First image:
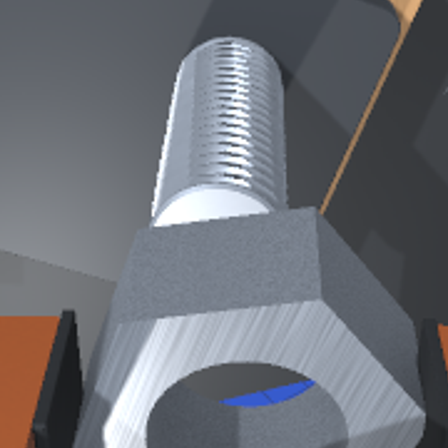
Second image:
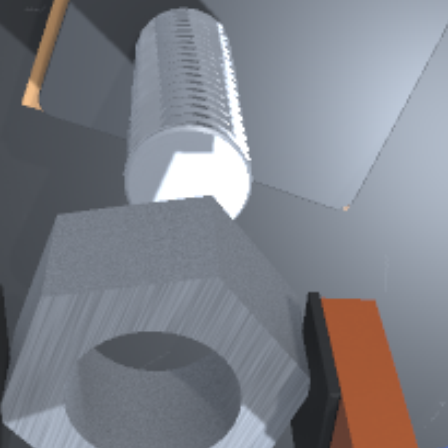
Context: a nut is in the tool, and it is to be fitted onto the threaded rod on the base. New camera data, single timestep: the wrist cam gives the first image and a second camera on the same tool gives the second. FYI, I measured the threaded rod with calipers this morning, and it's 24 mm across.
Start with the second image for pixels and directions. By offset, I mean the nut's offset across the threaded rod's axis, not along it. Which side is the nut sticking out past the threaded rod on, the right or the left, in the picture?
left
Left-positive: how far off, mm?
5.7 mm
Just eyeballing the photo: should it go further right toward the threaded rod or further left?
It should go further right.
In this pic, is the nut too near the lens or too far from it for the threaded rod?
Too far
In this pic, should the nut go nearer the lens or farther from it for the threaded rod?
Nearer
